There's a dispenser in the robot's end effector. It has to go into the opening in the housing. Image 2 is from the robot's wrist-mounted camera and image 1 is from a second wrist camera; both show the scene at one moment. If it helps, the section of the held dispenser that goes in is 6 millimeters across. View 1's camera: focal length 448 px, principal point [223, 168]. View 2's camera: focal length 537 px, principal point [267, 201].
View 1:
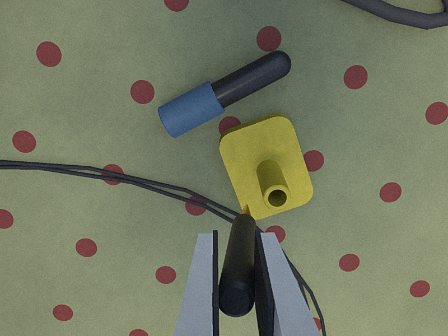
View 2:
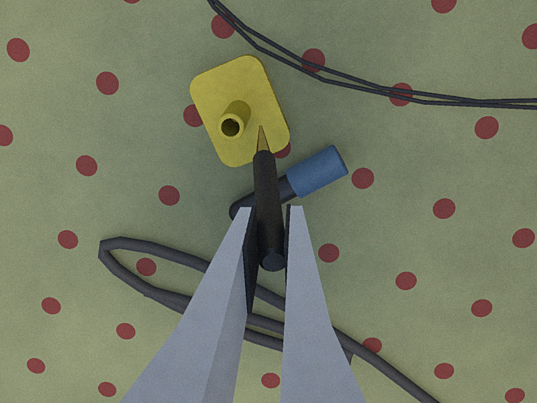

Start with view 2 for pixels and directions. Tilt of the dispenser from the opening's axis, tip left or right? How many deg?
Left, 6°
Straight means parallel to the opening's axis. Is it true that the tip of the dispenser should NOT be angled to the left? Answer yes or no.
yes
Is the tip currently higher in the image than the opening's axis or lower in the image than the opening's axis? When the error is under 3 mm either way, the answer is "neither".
neither
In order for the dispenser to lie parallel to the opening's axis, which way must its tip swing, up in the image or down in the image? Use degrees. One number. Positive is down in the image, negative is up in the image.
11
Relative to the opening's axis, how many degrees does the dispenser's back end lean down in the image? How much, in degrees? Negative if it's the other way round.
11
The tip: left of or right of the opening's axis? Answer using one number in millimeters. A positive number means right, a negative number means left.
12
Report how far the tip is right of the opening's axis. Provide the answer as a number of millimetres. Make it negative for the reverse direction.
12
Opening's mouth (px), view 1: [277, 198]
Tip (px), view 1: [246, 205]
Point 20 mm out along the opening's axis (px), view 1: [284, 220]
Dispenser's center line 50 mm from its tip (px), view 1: [241, 246]
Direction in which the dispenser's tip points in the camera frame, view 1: [0.08, -0.14, 0.99]
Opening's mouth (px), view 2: [230, 127]
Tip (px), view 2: [260, 126]
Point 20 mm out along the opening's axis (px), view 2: [223, 139]
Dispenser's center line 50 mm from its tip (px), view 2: [267, 192]
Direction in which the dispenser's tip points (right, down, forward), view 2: [-0.05, -0.53, 0.85]
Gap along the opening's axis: 5 mm
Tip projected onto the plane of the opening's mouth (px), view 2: [261, 124]
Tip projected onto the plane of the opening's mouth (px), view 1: [245, 200]
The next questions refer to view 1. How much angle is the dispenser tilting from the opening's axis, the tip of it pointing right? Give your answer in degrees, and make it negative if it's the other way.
3
